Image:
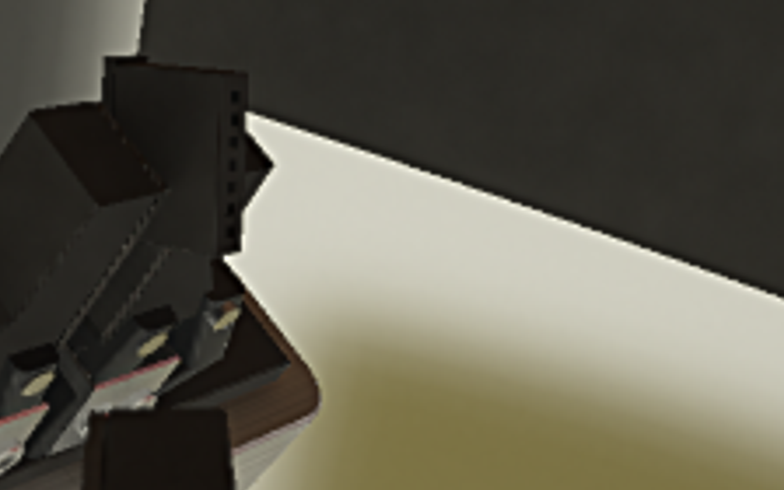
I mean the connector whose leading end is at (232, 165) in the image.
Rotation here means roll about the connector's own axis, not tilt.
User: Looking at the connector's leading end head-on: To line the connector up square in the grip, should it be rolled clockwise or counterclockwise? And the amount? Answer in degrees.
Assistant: 4 degrees counterclockwise

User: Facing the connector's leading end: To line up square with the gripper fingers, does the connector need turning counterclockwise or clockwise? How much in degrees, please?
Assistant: 4 degrees counterclockwise
